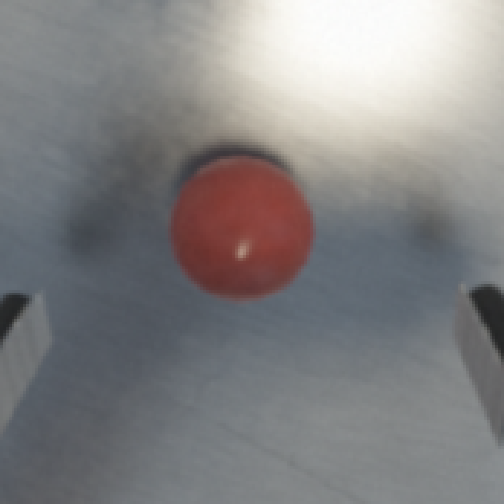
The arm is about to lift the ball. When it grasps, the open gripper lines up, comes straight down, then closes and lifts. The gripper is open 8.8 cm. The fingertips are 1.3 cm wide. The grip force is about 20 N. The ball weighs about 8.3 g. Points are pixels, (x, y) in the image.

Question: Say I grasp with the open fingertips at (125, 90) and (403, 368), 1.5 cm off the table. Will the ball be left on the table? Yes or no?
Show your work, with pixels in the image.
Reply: Way in: clear.
The fingers overlap it by 1.5 cm from their tips.
Width at the pads: 2.9 cm
Once gripped, the pads press on it head-on.
Weight: about 8.3 g
Center of mass: (241, 229), 0.3 cm horizontally from the middle of where it's gripped
The pads can hold that.
Answer: No
